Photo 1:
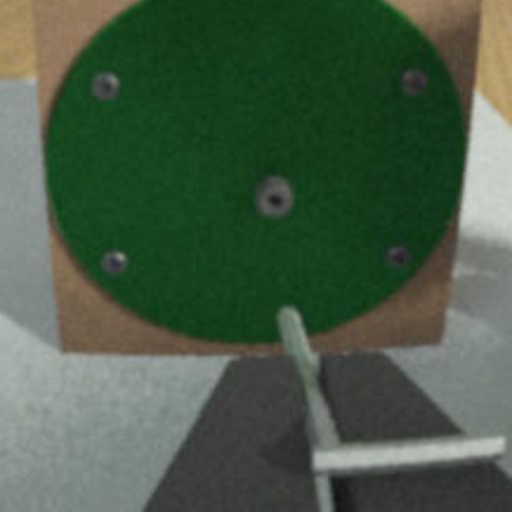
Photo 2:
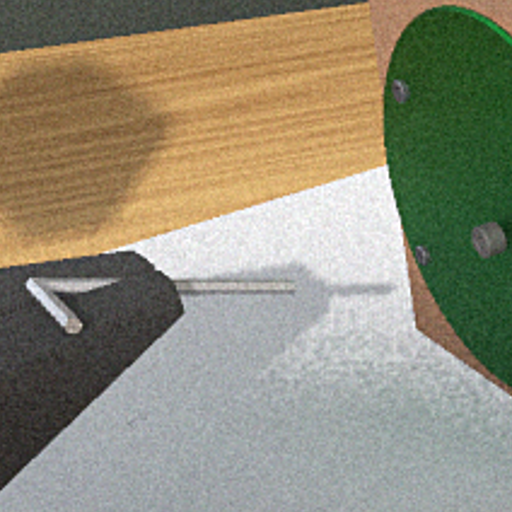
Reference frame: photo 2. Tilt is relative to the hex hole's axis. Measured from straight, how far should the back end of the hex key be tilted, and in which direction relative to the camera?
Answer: 8.5°, away from the camera

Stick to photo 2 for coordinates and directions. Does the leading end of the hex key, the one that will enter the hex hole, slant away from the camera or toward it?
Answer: away

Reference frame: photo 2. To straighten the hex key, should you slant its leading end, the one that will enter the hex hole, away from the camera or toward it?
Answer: toward

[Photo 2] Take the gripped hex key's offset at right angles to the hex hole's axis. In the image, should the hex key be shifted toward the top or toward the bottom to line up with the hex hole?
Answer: Toward the bottom

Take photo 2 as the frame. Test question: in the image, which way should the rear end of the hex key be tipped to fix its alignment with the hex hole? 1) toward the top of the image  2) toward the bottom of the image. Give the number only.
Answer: 2

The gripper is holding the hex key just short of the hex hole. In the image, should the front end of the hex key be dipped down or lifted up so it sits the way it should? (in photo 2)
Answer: up
